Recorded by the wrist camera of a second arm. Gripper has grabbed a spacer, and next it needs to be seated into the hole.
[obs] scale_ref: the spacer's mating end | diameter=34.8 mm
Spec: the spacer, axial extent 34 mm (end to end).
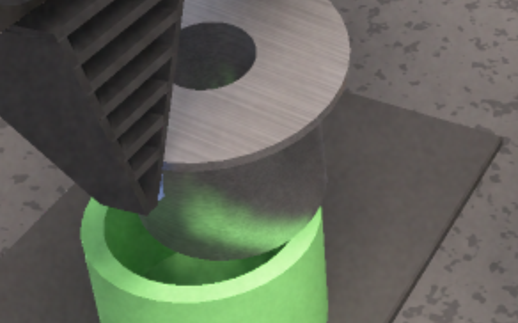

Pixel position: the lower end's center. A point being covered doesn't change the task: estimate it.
(232, 184)
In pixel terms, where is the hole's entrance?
(203, 215)
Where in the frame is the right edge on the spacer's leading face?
(325, 168)
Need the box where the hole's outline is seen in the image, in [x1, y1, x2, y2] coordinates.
[103, 152, 299, 285]
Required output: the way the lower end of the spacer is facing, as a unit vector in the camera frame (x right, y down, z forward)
[-0.06, 0.68, 0.73]
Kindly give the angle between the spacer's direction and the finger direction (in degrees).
16°
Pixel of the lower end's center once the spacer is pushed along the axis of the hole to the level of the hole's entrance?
(233, 194)
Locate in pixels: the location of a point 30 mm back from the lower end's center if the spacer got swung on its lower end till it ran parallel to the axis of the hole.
(216, 55)
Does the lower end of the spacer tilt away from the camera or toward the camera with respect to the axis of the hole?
Away
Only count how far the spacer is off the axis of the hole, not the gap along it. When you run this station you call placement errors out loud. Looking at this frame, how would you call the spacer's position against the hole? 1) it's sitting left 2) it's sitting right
2
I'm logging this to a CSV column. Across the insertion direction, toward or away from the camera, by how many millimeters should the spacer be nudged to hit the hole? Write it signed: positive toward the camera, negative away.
4.4
